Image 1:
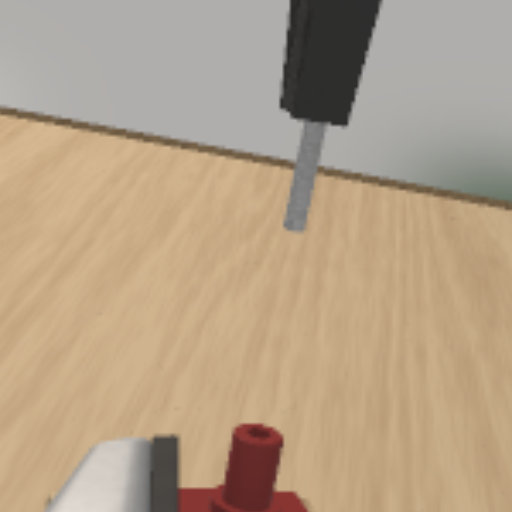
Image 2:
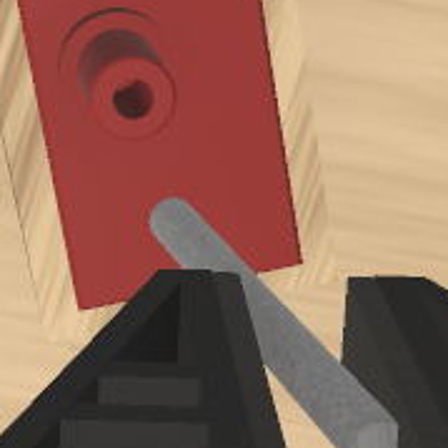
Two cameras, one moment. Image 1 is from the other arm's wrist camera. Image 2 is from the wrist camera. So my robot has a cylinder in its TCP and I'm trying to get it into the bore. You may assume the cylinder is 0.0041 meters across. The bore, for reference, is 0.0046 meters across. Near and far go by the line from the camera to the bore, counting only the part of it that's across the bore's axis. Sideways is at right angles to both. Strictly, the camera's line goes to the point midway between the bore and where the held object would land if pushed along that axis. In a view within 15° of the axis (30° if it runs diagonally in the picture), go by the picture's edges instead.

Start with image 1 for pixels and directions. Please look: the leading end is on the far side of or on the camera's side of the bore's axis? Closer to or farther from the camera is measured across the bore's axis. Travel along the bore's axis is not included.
Far side
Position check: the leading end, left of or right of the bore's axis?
Left
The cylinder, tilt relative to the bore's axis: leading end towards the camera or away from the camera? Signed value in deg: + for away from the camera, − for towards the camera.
8
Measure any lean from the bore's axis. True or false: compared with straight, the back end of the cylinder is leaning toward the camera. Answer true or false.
true
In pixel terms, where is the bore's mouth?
(259, 433)
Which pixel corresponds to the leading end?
(294, 227)
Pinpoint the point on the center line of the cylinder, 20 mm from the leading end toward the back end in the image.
(314, 127)
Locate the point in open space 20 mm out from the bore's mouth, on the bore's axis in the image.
(277, 336)
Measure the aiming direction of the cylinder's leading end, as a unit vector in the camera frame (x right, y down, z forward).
[-0.16, 0.92, 0.37]
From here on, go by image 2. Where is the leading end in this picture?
(171, 219)
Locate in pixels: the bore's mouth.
(133, 99)
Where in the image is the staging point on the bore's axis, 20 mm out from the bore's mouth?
(160, 149)
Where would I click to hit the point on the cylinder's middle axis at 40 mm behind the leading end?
(346, 413)
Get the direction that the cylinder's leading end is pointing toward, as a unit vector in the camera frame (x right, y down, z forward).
[-0.22, -0.28, 0.94]
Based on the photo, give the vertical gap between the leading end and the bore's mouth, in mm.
40.9 mm
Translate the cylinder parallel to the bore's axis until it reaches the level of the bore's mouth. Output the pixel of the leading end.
(114, 102)
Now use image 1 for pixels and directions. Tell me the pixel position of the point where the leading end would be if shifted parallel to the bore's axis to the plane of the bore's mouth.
(256, 428)
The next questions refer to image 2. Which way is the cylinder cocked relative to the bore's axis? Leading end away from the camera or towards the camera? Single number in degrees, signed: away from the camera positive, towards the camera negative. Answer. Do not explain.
-4
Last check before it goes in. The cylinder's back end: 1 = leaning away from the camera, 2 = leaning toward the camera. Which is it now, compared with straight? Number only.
1
